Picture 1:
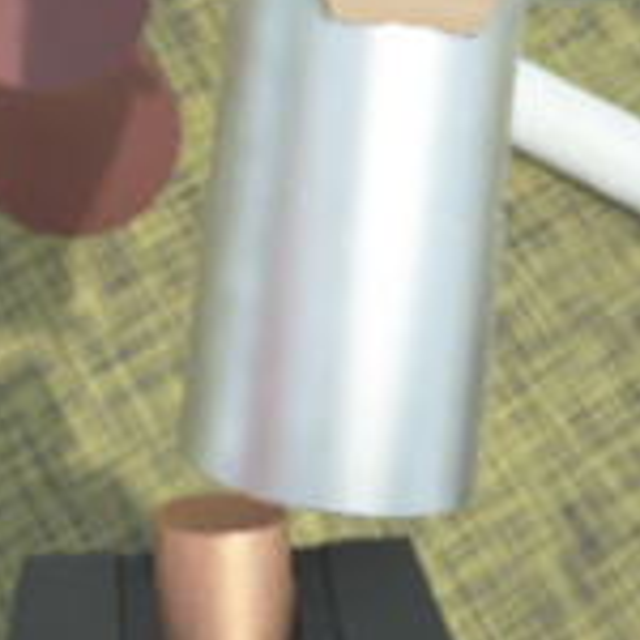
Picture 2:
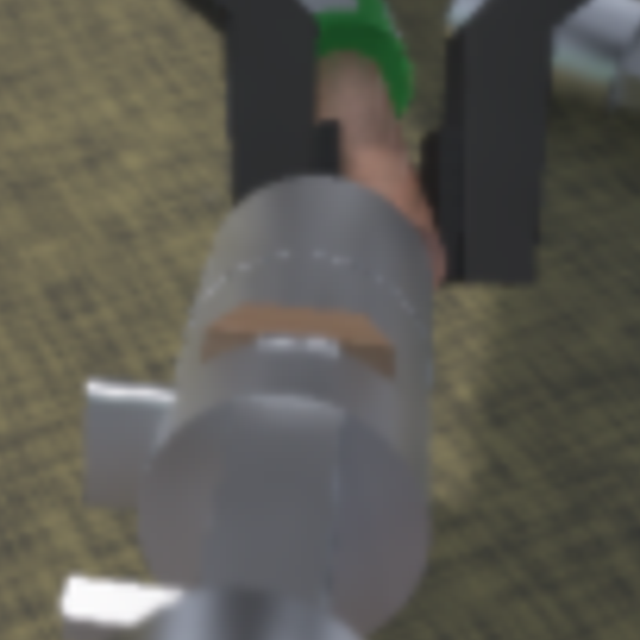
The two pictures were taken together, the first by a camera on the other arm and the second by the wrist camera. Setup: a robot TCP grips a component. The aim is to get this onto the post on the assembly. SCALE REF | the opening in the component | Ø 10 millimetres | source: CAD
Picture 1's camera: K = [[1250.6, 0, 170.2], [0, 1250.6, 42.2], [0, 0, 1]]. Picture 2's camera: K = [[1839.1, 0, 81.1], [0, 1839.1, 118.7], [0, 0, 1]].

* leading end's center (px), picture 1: (323, 466)
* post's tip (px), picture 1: (220, 512)
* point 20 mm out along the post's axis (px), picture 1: (210, 226)
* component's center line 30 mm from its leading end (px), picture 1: (368, 46)
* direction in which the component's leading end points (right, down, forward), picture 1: [-0.11, 0.99, -0.03]
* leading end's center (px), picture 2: (318, 279)
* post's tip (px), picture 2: (395, 266)
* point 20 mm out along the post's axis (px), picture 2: (423, 366)
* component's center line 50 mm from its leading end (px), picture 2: (275, 561)
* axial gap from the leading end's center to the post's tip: 3 mm
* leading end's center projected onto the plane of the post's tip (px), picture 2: (316, 267)
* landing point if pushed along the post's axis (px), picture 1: (325, 506)

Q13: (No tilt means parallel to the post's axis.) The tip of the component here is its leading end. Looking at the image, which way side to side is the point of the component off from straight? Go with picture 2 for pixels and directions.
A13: Right

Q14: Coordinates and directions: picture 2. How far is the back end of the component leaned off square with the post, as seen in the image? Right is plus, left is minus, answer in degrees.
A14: -7.3°

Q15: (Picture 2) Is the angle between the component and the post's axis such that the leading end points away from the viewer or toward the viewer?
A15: away

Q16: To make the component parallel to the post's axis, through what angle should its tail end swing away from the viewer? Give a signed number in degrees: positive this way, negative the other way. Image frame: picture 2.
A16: 4.5

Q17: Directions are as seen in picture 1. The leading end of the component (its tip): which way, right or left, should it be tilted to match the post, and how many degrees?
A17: Right, 8.5°
